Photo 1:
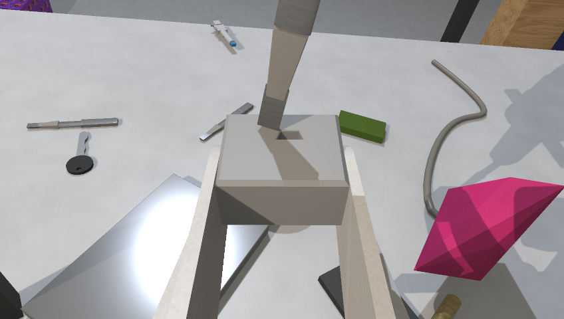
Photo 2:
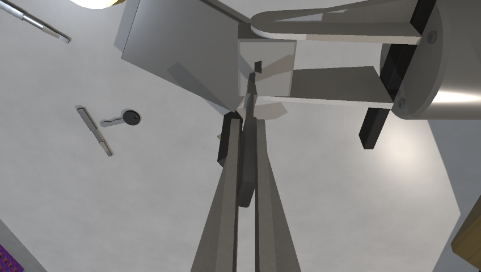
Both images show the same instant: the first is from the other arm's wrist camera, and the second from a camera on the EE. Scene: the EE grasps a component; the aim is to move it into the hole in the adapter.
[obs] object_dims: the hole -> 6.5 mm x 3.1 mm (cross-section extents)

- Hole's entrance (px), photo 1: [289, 134]
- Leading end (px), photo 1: [268, 125]
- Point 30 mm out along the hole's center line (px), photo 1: [292, 16]
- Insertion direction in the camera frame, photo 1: [0.00, 0.70, 0.72]
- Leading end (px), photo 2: [251, 78]
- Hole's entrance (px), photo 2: [258, 67]
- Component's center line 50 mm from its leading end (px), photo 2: [248, 136]
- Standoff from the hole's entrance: 0.6 mm
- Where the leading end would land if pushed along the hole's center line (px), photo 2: [251, 77]
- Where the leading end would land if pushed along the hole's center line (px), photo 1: [268, 126]
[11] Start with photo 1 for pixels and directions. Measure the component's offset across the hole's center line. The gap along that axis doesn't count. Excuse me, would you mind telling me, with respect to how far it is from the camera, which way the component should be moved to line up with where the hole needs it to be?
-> Nearer the camera
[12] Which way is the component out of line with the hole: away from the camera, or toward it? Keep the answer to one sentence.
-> It is out of line away from the camera.
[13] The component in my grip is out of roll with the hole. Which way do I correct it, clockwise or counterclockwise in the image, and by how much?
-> Counterclockwise, by 12°.
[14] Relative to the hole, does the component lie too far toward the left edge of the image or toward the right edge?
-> It lies too far toward the left edge.
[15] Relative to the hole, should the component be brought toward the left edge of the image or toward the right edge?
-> It should be brought toward the right edge.
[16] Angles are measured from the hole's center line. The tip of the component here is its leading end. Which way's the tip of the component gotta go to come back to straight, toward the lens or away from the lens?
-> Away
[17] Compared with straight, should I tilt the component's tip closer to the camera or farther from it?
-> Farther from the camera.
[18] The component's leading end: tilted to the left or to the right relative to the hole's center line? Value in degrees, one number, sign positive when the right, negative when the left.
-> -12
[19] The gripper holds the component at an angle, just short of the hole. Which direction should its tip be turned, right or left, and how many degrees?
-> Right, 12 degrees
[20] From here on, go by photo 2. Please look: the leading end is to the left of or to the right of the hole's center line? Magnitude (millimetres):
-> Left, 3.1 mm
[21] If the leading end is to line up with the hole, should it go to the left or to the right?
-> Right
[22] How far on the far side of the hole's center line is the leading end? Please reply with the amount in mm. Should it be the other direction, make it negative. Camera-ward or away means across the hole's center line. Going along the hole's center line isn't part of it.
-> 5.1
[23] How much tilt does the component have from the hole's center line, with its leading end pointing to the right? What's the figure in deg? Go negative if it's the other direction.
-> 1
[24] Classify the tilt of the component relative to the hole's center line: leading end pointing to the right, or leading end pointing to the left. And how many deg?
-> Right, 1 deg
